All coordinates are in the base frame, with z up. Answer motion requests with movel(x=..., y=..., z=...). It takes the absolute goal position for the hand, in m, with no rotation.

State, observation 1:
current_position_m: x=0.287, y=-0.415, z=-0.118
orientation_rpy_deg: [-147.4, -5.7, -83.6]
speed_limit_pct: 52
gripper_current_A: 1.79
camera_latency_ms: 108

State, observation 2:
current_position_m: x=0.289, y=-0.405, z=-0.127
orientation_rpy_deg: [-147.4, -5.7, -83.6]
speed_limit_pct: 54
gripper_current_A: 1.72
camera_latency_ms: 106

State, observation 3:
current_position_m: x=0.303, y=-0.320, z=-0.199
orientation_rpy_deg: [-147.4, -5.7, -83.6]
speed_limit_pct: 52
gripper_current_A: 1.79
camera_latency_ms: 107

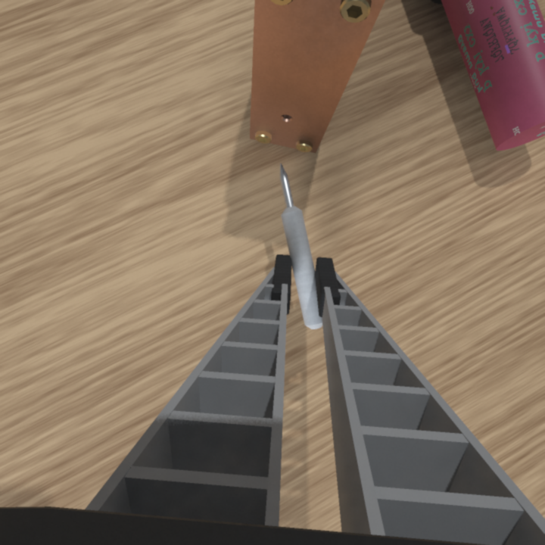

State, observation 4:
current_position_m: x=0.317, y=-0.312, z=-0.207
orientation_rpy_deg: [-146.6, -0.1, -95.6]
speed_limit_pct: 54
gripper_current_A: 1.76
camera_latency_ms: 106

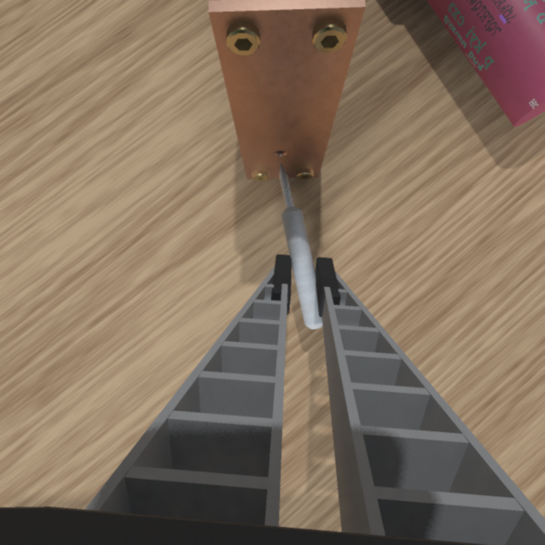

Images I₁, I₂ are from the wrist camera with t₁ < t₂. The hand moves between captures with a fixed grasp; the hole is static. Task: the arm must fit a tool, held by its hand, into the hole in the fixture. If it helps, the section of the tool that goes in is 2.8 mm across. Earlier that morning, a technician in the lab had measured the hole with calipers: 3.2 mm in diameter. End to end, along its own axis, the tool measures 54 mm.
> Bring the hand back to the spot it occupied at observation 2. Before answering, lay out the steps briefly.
Now at x=0.317, y=-0.312, z=-0.207
Move by x=-0.028, y=-0.093, z=0.080
x: 0.317 - 0.028 = 0.289
y: -0.312 - 0.093 = -0.405
z: -0.207 + 0.080 = -0.127
So: movel(x=0.289, y=-0.405, z=-0.127)
